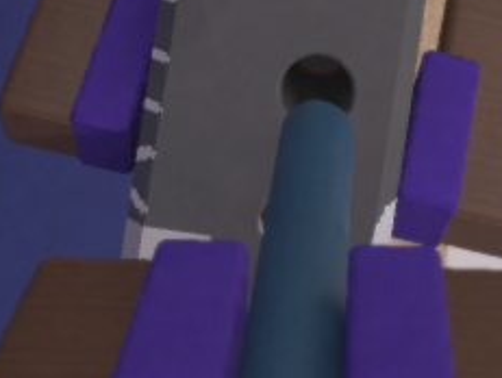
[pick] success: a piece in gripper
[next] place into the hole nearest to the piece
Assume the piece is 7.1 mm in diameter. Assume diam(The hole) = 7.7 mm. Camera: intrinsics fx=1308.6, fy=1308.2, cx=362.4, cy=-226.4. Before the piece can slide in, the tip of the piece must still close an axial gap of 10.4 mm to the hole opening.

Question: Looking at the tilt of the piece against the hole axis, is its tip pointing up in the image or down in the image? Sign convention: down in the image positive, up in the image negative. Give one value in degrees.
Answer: -8
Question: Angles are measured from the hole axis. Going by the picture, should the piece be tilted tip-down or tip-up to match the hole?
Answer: tip-down
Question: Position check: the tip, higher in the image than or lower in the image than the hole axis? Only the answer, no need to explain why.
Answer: lower
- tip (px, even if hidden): [316, 131]
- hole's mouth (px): [316, 91]
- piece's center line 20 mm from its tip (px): [306, 226]
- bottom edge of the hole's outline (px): [316, 128]
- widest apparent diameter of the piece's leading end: 53 px
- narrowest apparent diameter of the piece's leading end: 51 px
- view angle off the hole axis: 13°
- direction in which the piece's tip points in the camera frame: [0.01, -0.13, 0.99]
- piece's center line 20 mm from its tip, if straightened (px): [311, 194]
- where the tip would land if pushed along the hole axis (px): [319, 105]
